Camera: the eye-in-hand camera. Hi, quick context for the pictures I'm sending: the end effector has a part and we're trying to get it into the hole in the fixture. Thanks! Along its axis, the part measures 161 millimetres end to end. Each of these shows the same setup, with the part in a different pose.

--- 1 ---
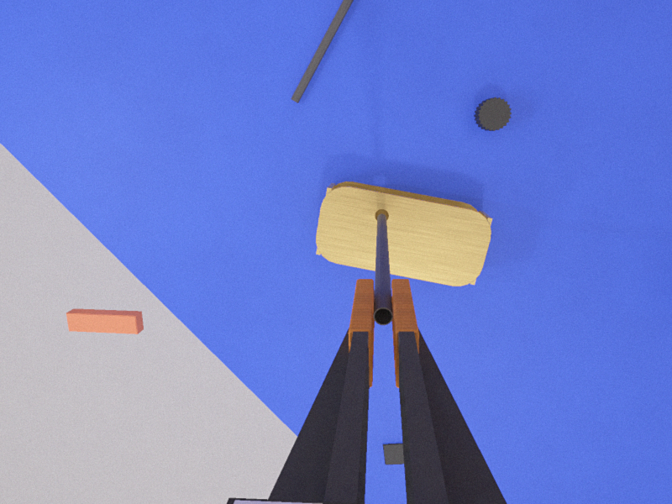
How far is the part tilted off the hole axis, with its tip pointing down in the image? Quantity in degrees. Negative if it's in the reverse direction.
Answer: 0
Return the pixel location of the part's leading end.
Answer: (381, 218)

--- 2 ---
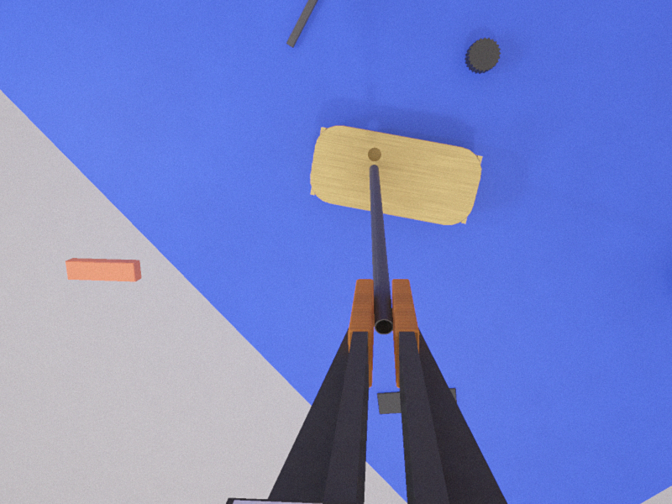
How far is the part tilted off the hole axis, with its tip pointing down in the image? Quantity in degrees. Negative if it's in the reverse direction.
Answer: -13
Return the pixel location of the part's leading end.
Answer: (373, 169)
